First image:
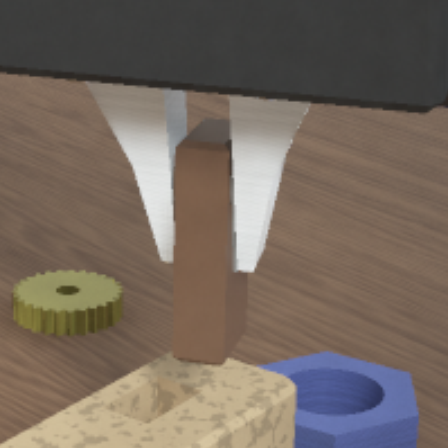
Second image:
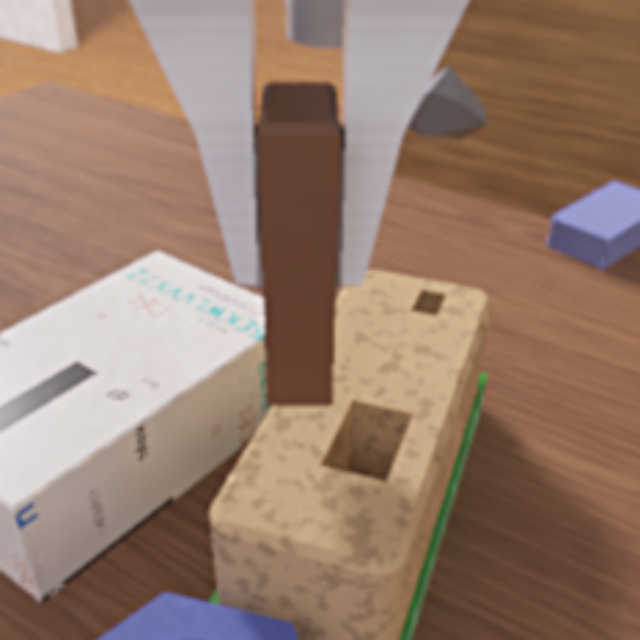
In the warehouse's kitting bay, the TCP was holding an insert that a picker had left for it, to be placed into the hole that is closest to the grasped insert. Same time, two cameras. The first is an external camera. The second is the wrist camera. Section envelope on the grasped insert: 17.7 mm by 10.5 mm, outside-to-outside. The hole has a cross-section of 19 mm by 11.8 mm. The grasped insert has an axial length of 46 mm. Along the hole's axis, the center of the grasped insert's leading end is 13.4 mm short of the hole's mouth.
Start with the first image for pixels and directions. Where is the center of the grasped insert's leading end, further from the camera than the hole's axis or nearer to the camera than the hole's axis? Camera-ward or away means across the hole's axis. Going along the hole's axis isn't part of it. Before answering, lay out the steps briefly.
The first image: bottom at (210, 348), hole at (152, 399)
The second image: bottom at (299, 377), hole at (368, 438)
Let g be the gap along the axis, d the offset away from the first image's camera, and s the offset to the right in the first image
s ≈ 11.6 mm
In the first image it looks 10.4 mm out along the axis: 0.9 g + 0.44 d - 0.01 s = 10.4
In the second image it looks 9.3 mm out along the axis: 0.75 g - 0.61 d - 0.25 s = 9.3
Solving: g = 13.4 mm, d = -3.5 mm
Answer: Nearer
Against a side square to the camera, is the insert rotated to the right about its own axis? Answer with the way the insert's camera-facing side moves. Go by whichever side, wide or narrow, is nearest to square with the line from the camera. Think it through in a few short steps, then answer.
Across its bottom, its midline runs from (190, 345) to (229, 351)
Square to the camera, that would run from (190, 348) to (230, 348)
So it's rolled about 15° to the left
Answer: No
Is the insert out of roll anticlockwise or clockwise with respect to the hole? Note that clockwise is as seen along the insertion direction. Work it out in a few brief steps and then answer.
Across its bottom, its midline runs from (190, 345) to (229, 351)
Matched to the hole, that would run from (193, 343) to (226, 353)
So it's rolled about 20° anticlockwise
Answer: Anticlockwise
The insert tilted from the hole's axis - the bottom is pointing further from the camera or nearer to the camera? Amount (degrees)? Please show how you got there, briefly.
Bottom at (210, 348)
30 mm back along its center line: (213, 208)
If it were straight, that would be at (213, 208)
The difference has a component of 0.0 px nearer to the camera
At about 1.72 px/mm, that's 0.0 / 1.72 = 0.0 mm
Its back end leans asin(0.0 / 30) = 0° that way
Answer: 0 deg
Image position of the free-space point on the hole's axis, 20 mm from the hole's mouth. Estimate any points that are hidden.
(153, 310)
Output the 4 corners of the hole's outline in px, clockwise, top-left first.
(101, 407), (157, 376), (202, 391), (147, 423)
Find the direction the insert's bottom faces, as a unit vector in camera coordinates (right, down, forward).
[-0.02, 0.92, 0.40]
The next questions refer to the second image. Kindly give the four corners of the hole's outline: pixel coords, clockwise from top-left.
(352, 399), (414, 413), (386, 482), (319, 465)
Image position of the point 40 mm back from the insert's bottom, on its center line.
(299, 143)
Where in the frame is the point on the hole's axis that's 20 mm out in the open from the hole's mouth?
(374, 345)
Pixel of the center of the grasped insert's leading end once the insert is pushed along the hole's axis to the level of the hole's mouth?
(300, 438)
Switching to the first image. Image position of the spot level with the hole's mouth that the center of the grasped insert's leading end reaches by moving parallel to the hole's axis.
(208, 407)
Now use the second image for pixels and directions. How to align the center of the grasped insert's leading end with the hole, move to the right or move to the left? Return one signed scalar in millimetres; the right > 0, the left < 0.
12.1
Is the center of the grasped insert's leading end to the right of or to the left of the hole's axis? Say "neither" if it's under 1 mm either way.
Left
